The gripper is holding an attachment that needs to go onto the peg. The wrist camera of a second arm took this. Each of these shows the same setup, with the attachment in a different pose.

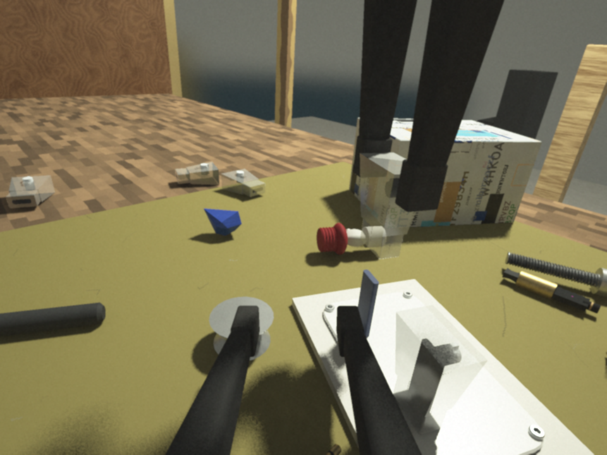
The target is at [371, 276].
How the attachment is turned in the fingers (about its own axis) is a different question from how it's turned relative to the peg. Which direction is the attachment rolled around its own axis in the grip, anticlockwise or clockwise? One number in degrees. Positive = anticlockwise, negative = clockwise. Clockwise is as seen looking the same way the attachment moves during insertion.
0
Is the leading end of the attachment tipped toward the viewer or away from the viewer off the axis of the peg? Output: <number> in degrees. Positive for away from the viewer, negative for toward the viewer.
0
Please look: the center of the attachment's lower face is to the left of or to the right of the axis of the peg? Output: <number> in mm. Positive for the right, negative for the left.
1.4
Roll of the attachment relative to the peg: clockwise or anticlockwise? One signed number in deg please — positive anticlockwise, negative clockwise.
-1

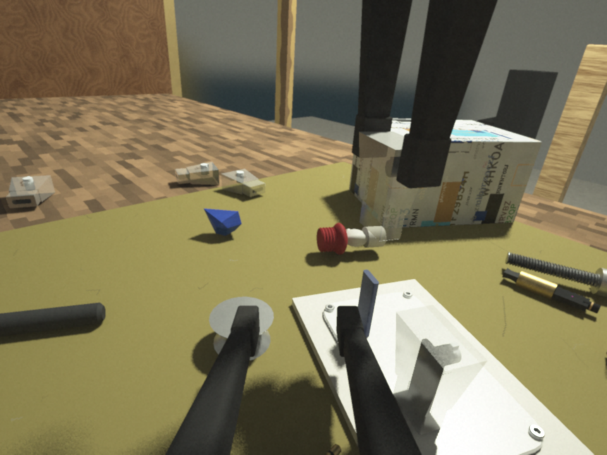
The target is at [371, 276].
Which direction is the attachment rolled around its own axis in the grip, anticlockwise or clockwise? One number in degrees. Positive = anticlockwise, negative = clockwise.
0
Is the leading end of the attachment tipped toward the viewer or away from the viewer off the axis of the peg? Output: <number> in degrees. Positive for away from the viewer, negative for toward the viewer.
0
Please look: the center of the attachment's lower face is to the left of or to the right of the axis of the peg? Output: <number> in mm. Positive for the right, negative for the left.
0.0
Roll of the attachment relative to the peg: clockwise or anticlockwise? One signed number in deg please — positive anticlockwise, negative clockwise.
0

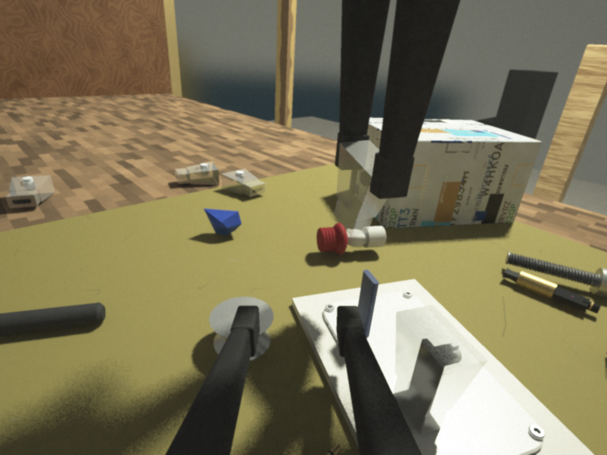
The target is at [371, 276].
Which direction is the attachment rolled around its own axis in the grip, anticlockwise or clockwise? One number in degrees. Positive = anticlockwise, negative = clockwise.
7
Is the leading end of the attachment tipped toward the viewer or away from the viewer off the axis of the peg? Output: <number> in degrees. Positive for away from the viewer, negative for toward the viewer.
14
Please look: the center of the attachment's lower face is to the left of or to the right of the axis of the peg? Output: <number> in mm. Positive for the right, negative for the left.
-15.0
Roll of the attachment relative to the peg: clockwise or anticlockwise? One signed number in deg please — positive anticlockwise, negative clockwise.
7

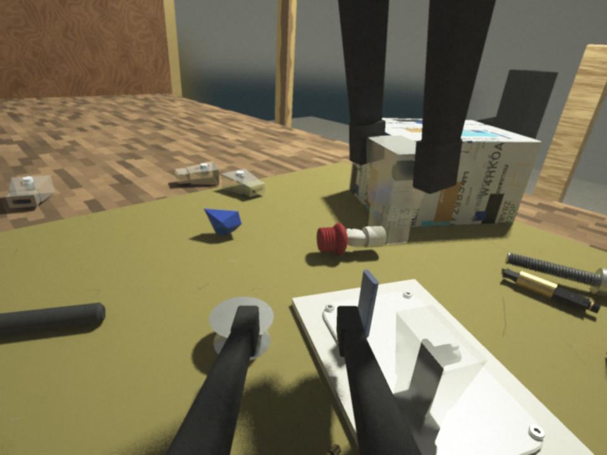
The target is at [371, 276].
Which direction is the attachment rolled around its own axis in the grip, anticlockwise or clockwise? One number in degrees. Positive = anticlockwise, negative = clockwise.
-15
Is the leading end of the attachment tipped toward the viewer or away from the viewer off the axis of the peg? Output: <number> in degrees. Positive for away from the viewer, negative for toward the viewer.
1
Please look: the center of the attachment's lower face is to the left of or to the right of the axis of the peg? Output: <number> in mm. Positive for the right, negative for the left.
4.0
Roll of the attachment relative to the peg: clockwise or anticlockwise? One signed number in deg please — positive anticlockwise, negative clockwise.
-4
